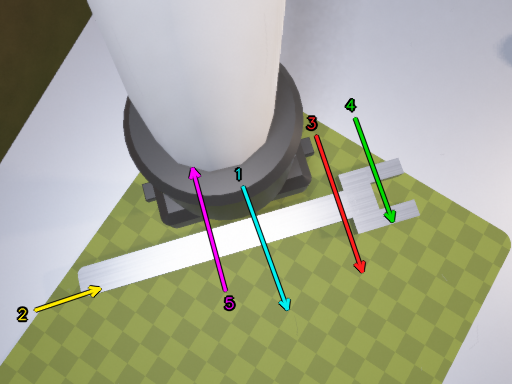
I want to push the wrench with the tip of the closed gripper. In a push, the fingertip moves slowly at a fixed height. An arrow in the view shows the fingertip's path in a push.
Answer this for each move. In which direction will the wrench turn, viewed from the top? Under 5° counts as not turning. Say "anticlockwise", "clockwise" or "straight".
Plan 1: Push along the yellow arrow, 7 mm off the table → straight
